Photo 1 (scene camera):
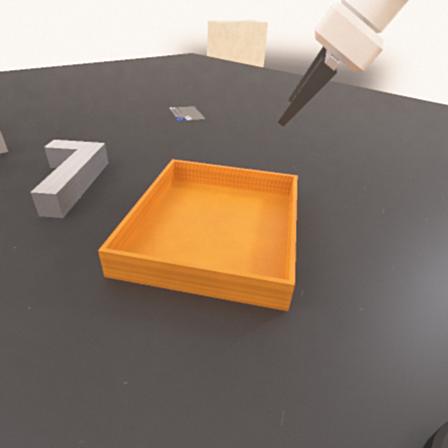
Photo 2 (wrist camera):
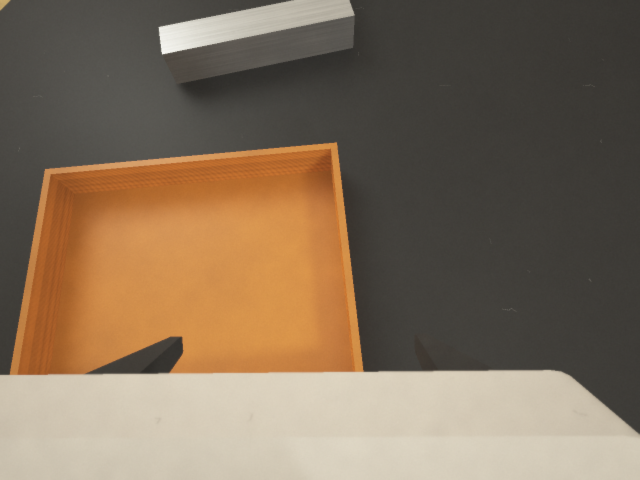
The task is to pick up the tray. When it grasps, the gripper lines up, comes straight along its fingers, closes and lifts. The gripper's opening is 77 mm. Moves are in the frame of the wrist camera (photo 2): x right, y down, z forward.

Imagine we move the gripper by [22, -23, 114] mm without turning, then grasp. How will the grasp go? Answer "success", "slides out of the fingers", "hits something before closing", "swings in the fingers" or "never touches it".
success

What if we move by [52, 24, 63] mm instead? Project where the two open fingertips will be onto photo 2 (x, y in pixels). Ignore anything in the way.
[332, 361] and [494, 359]

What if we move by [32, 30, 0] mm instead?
[277, 433] and [511, 432]

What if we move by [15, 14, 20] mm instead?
[238, 367] and [441, 365]

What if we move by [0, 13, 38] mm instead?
[211, 352] and [394, 350]

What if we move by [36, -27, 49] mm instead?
[298, 256] and [472, 253]

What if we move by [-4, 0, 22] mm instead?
[189, 330] and [390, 328]

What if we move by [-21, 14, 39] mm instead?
[162, 354] and [343, 352]

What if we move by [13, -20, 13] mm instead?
[229, 280] and [441, 277]
